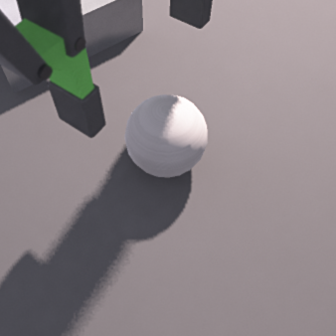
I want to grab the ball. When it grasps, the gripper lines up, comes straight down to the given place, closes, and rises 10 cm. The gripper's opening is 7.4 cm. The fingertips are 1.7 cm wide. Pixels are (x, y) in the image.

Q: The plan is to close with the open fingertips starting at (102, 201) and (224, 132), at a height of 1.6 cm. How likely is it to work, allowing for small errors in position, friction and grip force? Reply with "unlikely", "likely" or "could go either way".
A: likely
